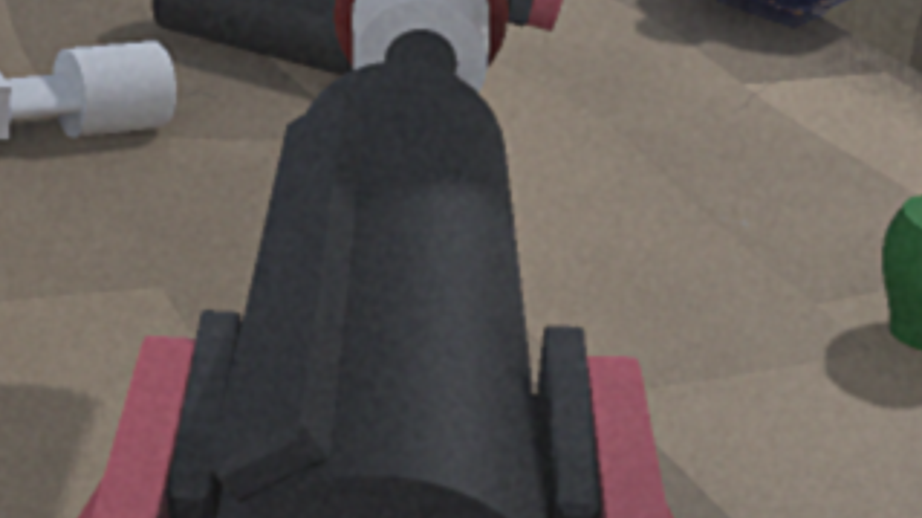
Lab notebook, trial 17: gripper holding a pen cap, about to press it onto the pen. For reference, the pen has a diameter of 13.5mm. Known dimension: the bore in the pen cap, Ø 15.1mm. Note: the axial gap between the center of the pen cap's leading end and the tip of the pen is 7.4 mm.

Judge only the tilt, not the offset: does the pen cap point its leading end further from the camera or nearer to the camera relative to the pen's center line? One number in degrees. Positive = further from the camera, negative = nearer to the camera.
0
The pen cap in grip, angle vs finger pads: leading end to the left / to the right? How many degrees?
0°
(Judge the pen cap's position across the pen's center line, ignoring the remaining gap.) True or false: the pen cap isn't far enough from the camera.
False
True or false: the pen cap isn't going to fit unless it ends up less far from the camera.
True
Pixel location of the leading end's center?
(399, 158)
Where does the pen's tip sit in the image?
(420, 98)
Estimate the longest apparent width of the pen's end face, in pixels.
47 px
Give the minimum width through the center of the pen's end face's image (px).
44 px
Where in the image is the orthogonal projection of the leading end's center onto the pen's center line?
(419, 131)
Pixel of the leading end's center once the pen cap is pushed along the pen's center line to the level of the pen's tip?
(401, 124)
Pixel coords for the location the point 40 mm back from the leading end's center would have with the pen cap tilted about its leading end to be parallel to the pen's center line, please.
(387, 428)
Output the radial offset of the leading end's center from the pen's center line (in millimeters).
3 mm
